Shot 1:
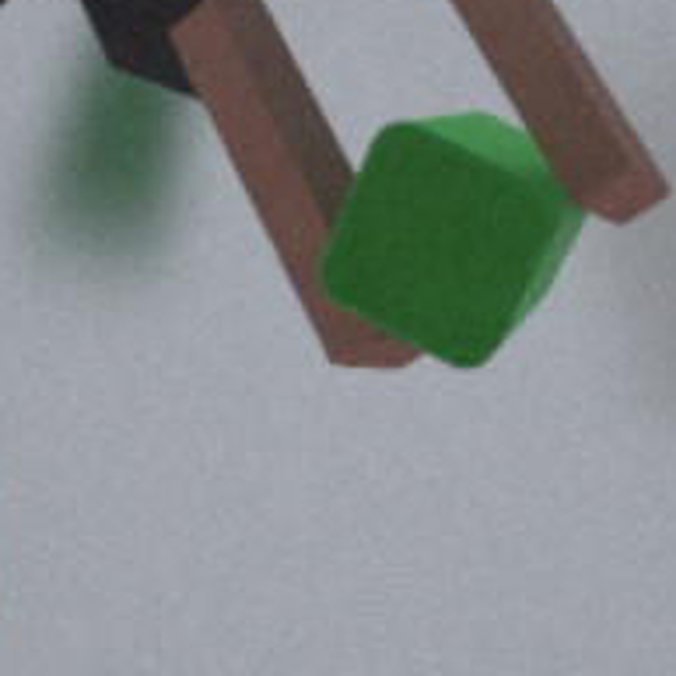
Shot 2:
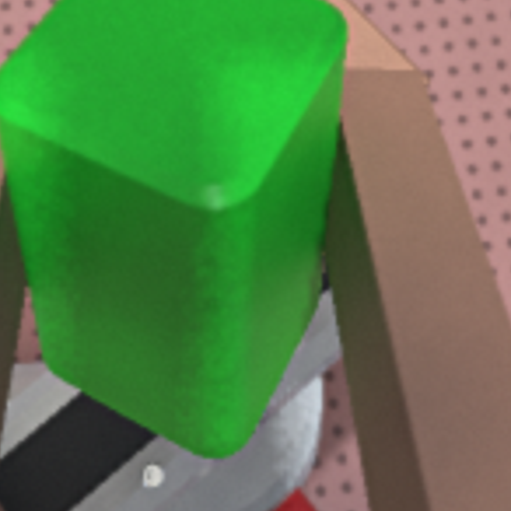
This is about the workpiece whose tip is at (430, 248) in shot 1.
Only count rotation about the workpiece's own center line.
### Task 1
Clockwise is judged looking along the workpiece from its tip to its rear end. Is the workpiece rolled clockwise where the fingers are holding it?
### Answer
no
